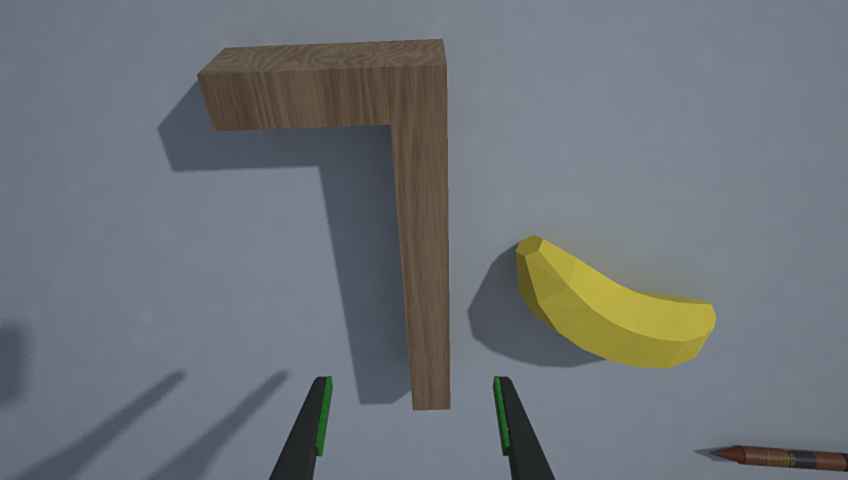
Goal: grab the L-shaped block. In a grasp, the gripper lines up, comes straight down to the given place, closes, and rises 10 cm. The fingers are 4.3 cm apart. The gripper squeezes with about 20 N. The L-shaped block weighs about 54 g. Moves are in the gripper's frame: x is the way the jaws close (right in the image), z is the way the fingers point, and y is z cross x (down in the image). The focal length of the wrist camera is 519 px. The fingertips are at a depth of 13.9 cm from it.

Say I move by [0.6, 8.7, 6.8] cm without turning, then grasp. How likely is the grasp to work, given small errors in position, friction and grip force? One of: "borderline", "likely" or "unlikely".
borderline

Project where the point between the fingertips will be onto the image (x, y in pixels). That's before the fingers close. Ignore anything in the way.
[426, 384]

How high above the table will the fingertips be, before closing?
1.1 cm
